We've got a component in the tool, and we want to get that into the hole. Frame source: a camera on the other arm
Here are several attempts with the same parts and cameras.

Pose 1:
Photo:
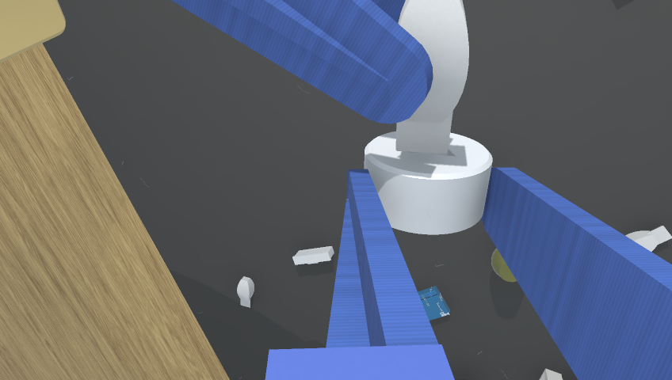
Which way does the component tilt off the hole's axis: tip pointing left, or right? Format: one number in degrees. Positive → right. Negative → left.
0
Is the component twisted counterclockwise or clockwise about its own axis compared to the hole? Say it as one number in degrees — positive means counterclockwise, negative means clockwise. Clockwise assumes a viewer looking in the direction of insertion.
4
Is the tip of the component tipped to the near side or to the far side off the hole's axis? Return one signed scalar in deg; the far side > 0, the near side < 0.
14
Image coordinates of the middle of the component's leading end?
x=421, y=147
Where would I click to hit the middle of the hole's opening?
x=430, y=150

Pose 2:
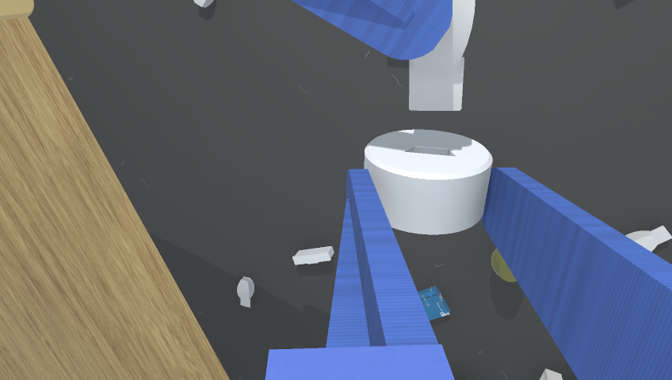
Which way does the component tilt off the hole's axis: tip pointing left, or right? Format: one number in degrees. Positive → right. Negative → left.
4
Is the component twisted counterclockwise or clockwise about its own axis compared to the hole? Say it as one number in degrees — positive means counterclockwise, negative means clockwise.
0
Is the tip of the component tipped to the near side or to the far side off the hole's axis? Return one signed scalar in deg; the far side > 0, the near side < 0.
-3
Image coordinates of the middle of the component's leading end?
x=435, y=108
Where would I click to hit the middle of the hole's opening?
x=430, y=150

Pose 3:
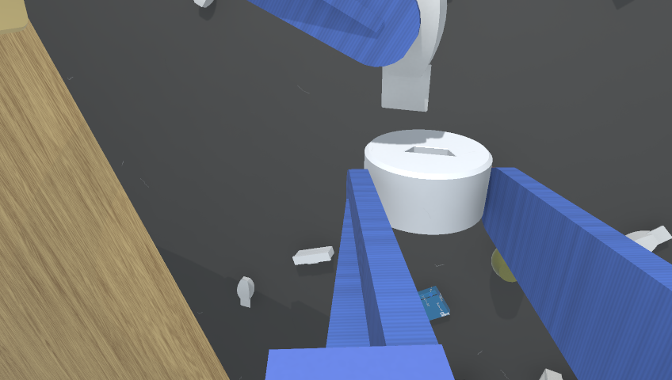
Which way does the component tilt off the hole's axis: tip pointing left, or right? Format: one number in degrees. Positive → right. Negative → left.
0
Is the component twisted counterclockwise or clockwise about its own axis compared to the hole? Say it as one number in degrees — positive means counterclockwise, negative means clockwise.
-6
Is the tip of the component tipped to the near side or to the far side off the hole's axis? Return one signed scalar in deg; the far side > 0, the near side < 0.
5
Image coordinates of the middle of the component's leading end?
x=405, y=107
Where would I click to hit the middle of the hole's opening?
x=430, y=150

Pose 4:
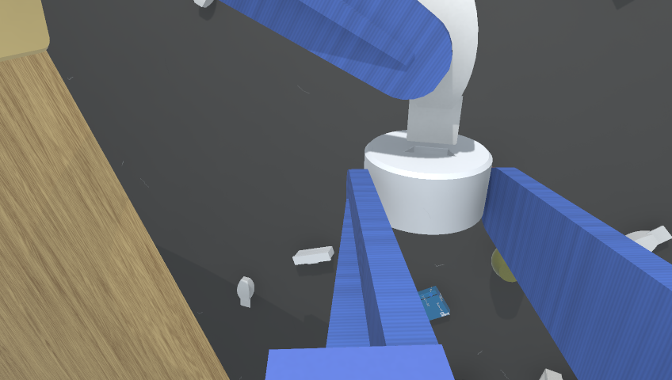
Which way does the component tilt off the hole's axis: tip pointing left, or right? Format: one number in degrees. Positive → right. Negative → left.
0
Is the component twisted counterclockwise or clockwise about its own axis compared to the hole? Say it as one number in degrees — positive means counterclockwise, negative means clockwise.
0
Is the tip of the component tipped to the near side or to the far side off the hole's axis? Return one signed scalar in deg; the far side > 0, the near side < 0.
0
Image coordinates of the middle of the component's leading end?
x=431, y=140
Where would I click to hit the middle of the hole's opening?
x=430, y=150

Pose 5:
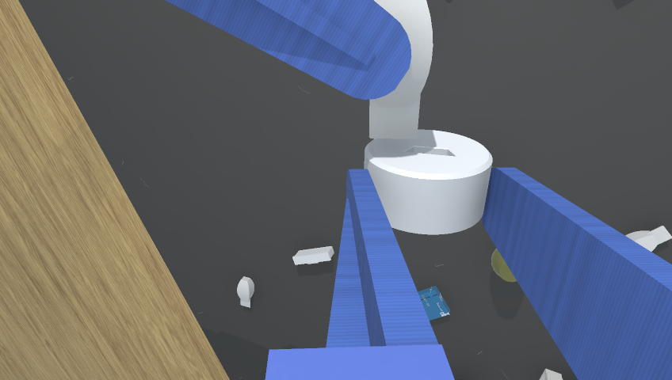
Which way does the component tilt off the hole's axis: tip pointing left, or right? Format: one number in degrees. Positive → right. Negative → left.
0
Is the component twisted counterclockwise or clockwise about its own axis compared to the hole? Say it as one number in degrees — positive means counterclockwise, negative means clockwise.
9
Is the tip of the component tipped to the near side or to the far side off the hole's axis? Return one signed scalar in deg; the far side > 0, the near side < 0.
6
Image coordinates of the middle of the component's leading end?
x=392, y=135
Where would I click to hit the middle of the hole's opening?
x=430, y=150

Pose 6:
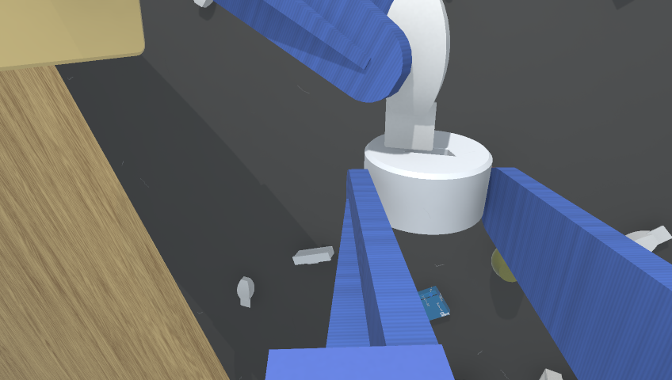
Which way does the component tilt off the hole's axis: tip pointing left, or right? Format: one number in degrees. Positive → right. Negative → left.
1
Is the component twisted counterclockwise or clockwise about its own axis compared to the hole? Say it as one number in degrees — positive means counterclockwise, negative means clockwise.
-3
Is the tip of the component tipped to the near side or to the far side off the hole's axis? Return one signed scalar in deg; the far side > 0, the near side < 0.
-4
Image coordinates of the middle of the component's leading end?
x=409, y=146
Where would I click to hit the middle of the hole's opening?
x=430, y=150
